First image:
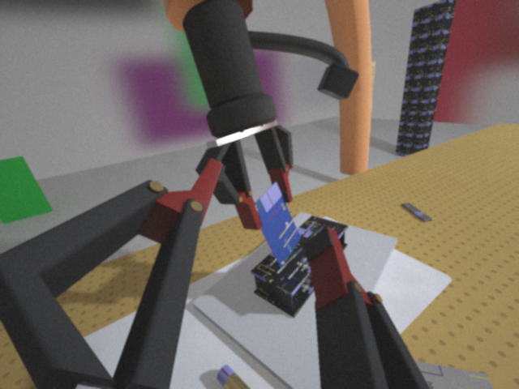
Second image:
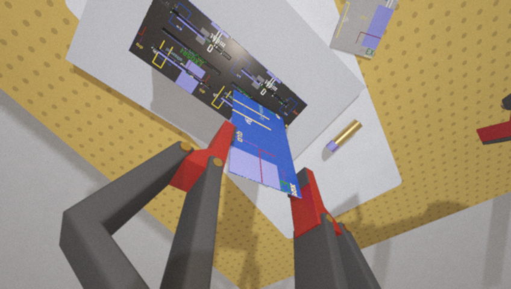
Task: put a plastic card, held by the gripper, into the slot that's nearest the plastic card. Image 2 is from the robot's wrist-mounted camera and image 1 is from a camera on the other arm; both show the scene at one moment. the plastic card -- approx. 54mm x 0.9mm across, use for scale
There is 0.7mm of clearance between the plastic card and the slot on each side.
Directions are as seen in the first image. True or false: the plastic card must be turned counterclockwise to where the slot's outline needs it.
False

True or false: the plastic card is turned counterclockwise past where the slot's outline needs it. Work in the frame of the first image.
True

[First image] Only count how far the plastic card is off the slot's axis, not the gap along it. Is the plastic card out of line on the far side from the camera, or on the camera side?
On the camera side, 2.7 mm.

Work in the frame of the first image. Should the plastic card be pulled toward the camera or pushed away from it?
pushed

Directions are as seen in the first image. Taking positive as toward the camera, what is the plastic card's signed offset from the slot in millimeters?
+2.7 mm

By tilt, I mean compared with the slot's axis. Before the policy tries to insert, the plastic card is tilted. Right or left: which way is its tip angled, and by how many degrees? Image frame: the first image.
Right, 17.5 degrees

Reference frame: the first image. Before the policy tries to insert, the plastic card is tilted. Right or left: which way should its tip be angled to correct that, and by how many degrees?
Left, 17.5 degrees

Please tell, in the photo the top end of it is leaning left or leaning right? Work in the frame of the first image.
left
